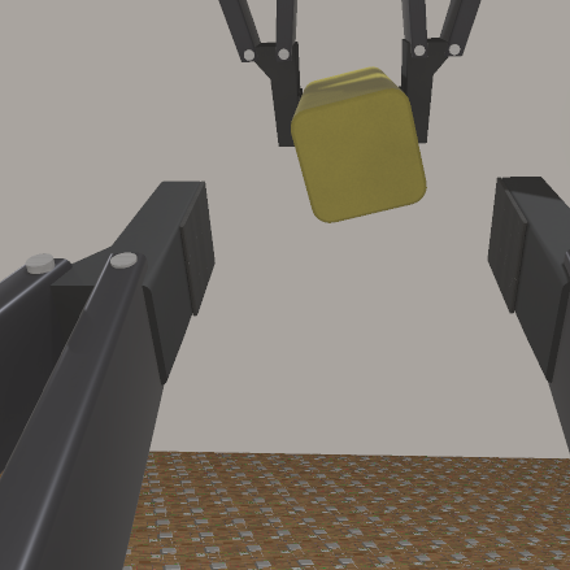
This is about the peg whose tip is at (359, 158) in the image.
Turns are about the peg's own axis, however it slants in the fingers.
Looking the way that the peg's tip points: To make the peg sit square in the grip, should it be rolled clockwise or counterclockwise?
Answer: Counterclockwise
